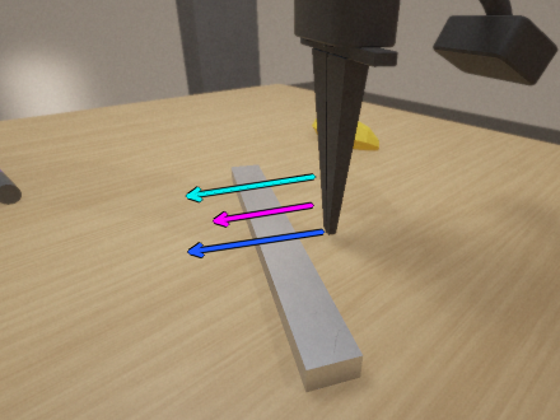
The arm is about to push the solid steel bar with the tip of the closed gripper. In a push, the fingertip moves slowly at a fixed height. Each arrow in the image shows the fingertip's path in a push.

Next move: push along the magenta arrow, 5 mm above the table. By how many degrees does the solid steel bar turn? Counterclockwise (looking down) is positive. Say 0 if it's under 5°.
23

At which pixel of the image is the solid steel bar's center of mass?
[273, 236]

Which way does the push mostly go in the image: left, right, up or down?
left

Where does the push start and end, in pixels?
From [311, 205] to [215, 220]
